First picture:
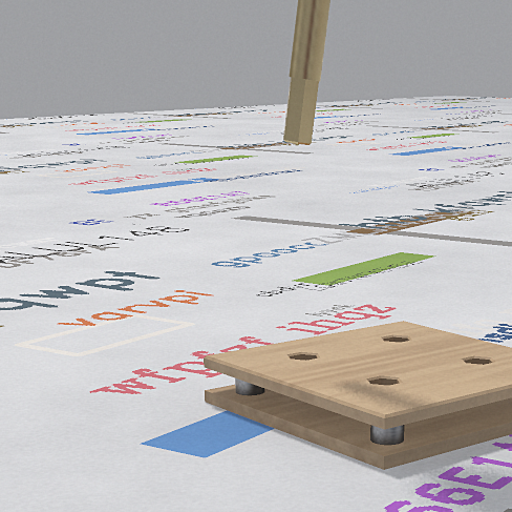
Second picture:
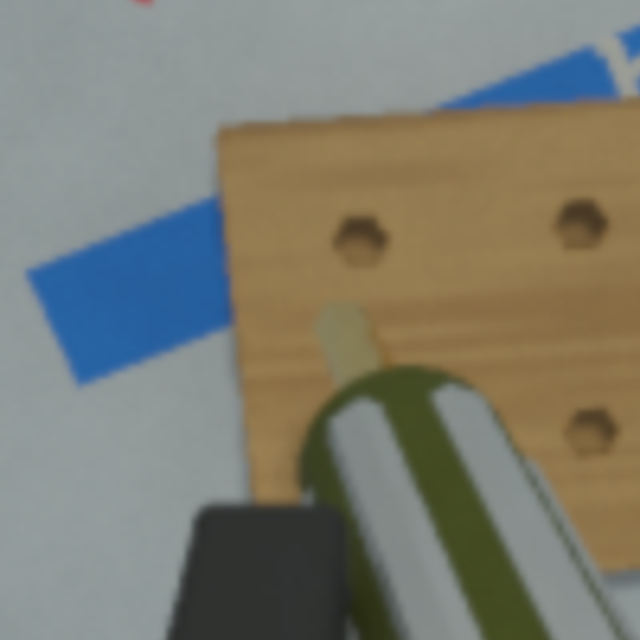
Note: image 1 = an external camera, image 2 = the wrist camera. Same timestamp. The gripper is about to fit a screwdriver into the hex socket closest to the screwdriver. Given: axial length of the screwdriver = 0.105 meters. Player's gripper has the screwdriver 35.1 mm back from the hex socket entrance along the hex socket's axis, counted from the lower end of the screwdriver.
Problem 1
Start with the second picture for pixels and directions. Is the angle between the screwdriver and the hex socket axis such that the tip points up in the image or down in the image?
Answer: up
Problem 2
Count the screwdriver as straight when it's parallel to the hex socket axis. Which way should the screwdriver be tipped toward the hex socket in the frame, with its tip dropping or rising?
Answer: dropping
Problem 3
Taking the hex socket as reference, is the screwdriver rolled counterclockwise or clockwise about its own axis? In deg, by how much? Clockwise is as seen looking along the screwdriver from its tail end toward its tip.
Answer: 4 degrees clockwise
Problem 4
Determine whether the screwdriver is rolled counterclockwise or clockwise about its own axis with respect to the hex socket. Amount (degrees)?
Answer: 4 degrees clockwise
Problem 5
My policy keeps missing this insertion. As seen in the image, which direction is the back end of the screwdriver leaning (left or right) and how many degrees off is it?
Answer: Right, 7 degrees
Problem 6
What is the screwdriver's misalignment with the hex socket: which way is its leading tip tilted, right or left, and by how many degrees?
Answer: Left, 7 degrees
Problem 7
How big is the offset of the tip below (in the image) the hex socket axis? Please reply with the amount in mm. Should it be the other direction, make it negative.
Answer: 0
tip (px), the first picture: (296, 143)
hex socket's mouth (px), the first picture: (303, 356)
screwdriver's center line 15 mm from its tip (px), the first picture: (308, 46)
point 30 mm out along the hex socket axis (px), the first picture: (302, 175)
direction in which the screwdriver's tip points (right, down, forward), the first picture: [-0.14, 0.96, 0.23]
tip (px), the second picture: (343, 324)
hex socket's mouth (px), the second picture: (360, 241)
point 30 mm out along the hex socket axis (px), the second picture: (357, 309)
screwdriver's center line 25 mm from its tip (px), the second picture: (380, 411)
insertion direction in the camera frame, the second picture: [-0.07, -0.35, 0.93]
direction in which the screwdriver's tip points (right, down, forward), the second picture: [-0.19, -0.39, 0.90]
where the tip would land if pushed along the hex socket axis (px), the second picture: (348, 243)
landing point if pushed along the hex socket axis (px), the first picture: (298, 357)
